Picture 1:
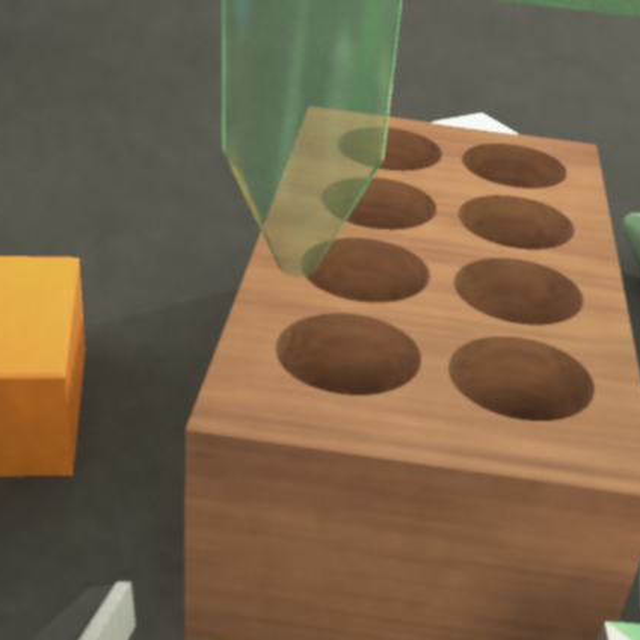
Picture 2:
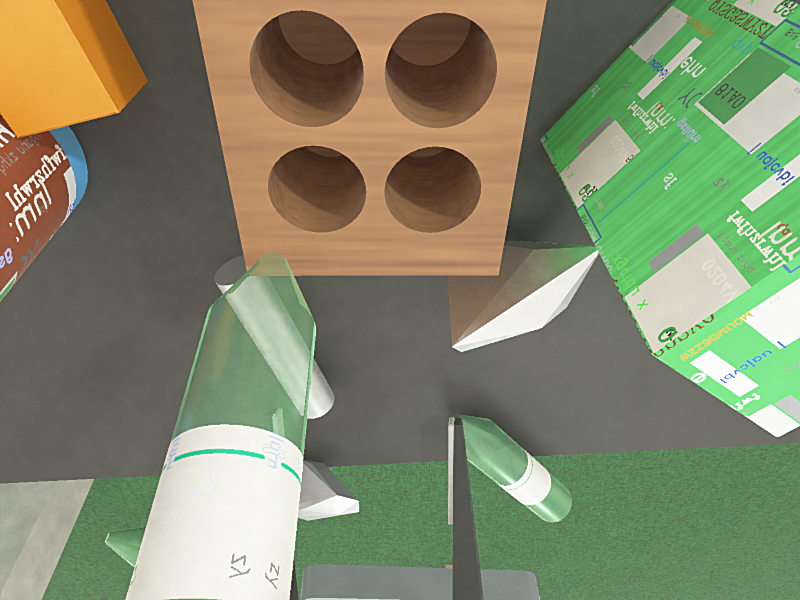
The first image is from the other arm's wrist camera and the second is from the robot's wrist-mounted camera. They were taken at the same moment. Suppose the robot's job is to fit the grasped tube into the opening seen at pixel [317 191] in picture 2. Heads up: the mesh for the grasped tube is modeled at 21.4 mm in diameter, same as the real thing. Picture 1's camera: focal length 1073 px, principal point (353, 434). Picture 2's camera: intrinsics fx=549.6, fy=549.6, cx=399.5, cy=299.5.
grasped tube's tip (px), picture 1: (297, 266)
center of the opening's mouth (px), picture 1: (348, 352)
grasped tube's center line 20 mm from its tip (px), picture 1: (304, 141)
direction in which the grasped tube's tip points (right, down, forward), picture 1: [-0.08, 0.71, 0.70]
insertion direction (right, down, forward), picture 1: [-0.10, 0.79, 0.61]
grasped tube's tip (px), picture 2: (274, 260)
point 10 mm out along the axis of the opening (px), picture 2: (313, 213)
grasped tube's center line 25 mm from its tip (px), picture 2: (257, 349)
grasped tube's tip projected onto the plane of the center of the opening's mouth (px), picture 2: (285, 217)
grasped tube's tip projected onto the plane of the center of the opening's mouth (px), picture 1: (289, 369)
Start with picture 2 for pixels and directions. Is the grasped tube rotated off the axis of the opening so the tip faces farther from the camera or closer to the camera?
closer
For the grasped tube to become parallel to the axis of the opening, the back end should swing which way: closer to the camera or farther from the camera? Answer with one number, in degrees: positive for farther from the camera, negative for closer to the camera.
-6
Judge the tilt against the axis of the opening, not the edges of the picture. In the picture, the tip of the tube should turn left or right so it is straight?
right
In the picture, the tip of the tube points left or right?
left
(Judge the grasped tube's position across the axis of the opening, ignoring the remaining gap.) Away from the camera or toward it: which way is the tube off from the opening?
away
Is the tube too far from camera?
Yes
